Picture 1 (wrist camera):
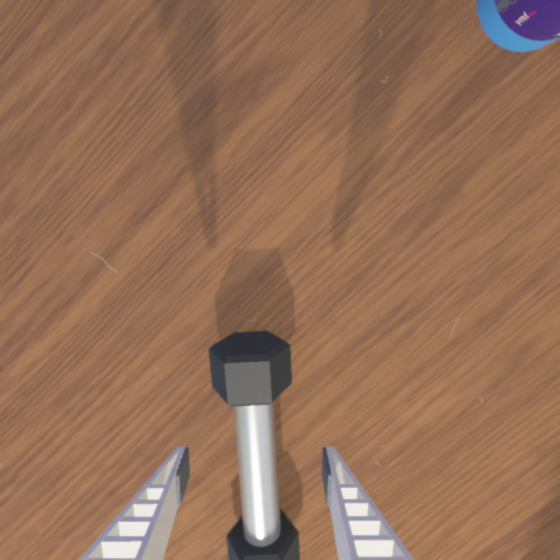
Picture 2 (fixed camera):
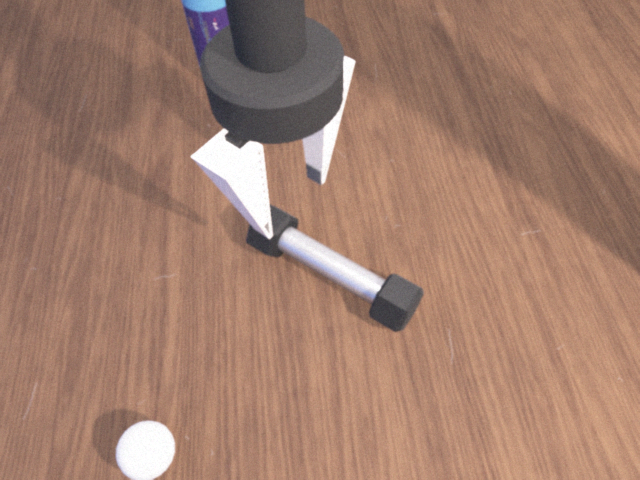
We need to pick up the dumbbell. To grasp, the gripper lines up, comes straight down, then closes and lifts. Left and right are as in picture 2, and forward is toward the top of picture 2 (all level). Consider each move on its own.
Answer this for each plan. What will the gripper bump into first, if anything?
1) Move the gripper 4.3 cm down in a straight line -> Nothing
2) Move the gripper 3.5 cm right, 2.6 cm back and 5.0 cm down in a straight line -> Nothing
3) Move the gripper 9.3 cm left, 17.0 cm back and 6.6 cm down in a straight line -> The ball
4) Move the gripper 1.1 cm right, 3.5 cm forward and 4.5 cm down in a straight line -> The dumbbell
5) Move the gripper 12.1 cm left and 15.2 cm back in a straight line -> Nothing
